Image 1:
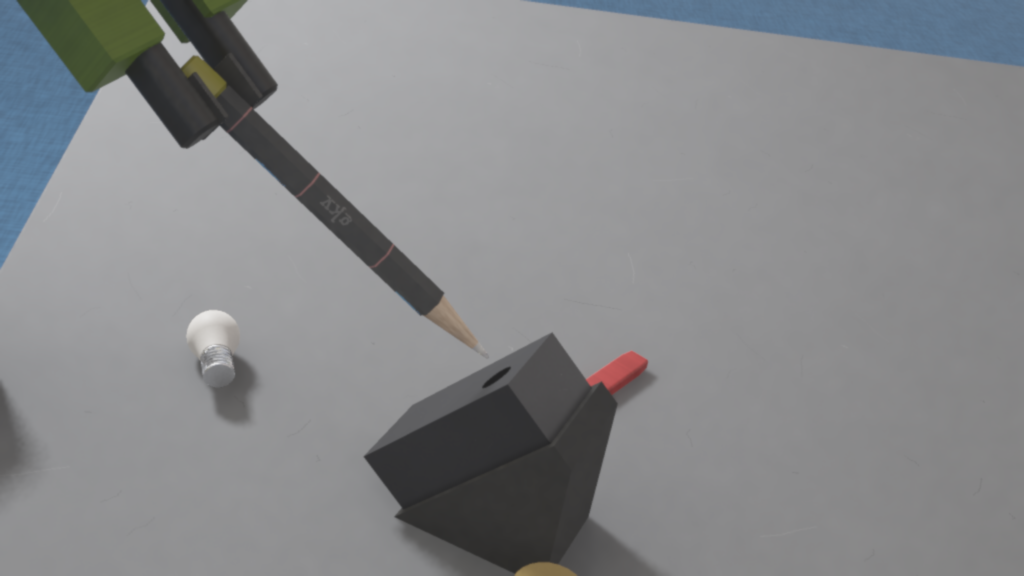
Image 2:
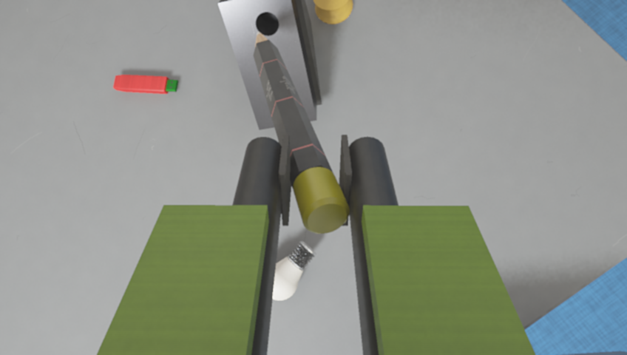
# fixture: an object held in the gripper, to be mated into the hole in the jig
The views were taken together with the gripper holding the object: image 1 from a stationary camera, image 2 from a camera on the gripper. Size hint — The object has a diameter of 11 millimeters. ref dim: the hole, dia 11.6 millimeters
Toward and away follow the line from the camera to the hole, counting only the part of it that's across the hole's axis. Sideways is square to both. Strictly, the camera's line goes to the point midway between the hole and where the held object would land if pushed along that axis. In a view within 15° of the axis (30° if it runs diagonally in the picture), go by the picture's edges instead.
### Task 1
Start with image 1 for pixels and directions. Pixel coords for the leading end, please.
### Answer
[488, 357]
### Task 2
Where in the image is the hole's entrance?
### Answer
[496, 377]
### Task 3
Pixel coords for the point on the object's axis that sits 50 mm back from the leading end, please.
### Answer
[379, 254]
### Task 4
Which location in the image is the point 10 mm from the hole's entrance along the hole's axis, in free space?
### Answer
[478, 352]
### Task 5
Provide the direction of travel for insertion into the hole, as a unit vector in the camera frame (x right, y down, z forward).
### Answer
[0.58, 0.81, 0.14]
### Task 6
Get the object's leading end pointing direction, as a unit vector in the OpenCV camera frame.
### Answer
[0.68, 0.67, 0.29]
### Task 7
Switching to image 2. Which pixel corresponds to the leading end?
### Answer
[258, 32]
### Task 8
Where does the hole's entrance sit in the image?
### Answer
[267, 24]
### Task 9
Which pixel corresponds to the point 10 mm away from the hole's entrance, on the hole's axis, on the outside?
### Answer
[265, 30]
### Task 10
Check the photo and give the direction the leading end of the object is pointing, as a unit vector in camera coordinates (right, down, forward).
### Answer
[-0.21, -0.60, 0.77]
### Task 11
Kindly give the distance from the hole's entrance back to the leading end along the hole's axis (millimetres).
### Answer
6.1 mm
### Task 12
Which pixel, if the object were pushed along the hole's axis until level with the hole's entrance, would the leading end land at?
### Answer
[259, 28]
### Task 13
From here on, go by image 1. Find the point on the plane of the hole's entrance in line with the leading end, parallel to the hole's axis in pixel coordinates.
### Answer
[499, 372]
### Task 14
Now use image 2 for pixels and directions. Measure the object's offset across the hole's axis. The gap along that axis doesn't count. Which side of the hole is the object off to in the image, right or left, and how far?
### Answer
Left, 2.7 mm
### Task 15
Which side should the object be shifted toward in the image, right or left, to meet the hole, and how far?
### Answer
Right, 2.7 mm
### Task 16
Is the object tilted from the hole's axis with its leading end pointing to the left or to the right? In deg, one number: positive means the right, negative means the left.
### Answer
-12
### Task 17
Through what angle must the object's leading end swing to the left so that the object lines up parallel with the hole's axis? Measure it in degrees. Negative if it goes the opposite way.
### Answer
-12
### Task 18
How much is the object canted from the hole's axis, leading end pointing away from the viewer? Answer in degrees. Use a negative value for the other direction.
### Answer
6
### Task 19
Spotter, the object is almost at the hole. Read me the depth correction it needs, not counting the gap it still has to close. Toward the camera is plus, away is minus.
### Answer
+3.5 mm
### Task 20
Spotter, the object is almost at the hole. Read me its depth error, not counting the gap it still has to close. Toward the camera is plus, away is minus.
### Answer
-3.5 mm
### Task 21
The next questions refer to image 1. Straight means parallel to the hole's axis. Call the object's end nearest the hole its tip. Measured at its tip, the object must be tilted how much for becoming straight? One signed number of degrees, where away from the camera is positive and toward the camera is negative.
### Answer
-9°
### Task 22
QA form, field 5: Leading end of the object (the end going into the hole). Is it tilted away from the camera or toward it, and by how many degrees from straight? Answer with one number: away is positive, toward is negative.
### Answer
9°
